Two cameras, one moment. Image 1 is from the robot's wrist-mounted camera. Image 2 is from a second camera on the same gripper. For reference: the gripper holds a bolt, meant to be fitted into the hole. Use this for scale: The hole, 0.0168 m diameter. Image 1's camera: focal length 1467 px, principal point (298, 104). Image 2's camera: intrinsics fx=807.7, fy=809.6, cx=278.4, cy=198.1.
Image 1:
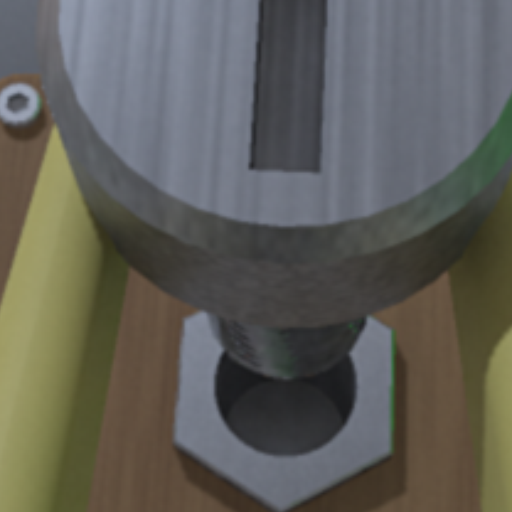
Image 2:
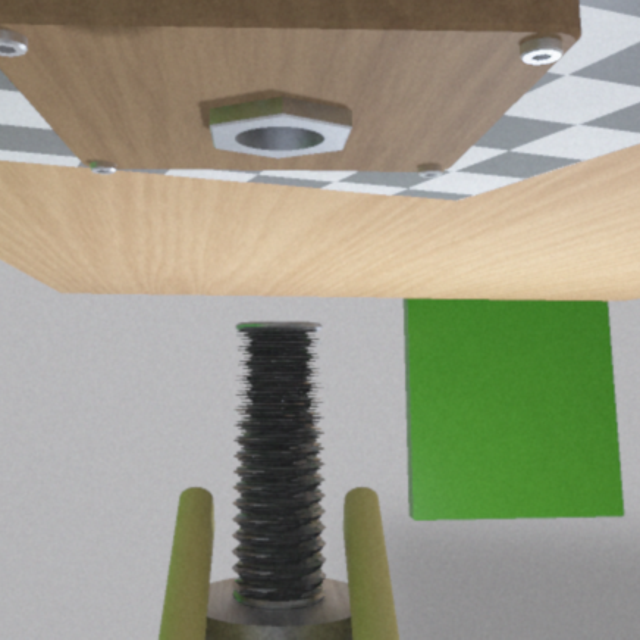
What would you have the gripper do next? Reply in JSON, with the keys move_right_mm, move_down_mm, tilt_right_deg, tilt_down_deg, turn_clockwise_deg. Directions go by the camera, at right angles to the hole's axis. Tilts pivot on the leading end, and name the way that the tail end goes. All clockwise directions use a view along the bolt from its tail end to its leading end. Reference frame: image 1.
{"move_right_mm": 0.0, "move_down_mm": 0.0, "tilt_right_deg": 0, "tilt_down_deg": 0, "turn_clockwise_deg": 0}
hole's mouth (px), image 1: (285, 384)
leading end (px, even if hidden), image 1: (288, 300)
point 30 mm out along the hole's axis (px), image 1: (287, 311)
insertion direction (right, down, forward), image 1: [-0.02, 0.41, 0.91]
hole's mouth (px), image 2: (279, 139)
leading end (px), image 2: (279, 323)
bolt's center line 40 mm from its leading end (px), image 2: (279, 565)
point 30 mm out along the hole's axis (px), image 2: (279, 302)
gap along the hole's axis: 33.7 mm
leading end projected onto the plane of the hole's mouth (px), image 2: (279, 139)
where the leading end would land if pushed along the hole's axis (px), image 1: (285, 384)
